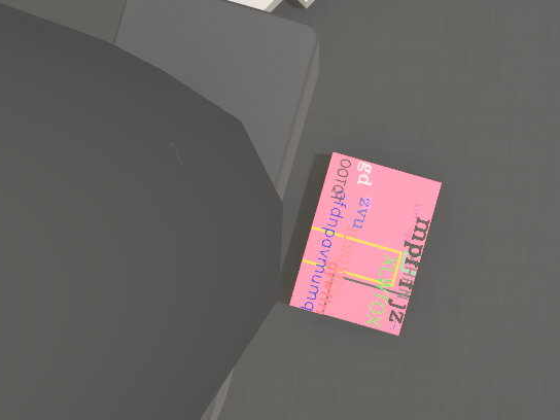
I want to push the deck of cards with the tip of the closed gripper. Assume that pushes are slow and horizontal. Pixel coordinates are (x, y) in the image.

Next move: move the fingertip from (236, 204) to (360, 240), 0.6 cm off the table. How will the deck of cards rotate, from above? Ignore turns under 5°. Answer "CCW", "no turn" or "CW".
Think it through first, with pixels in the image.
In the image, it goes mostly right.
The center of mass is at (364, 242).
The push's line passes through the center of mass.
Pushing right, through the center of mass, slides it with almost no turn.
Answer: no turn
